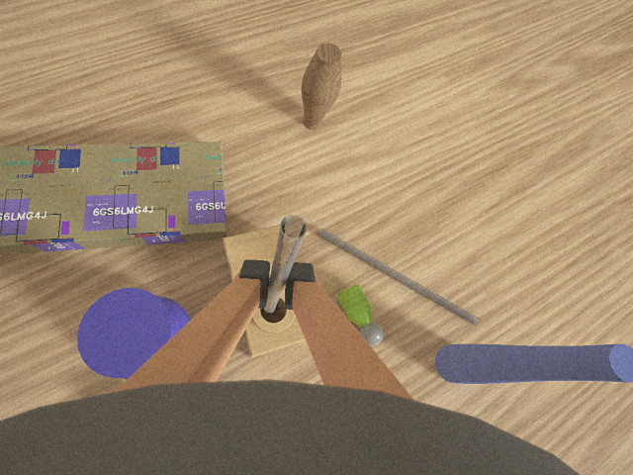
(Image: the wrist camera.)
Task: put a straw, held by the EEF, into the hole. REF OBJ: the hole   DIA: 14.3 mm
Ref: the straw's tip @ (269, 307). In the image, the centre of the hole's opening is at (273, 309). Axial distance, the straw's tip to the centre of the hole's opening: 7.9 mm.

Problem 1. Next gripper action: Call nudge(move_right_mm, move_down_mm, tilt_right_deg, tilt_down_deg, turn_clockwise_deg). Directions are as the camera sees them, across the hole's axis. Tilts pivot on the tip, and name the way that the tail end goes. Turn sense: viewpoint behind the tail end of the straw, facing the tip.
nudge(2.5, 0.0, 0, 0, 0)
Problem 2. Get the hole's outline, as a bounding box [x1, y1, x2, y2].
[260, 296, 286, 322]
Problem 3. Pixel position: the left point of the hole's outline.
(260, 309)
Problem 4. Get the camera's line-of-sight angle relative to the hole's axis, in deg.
8
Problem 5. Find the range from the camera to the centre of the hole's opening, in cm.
20.8 cm
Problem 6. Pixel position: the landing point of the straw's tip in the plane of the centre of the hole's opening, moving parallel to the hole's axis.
(269, 309)
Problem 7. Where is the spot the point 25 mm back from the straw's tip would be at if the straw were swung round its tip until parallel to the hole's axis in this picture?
(271, 299)
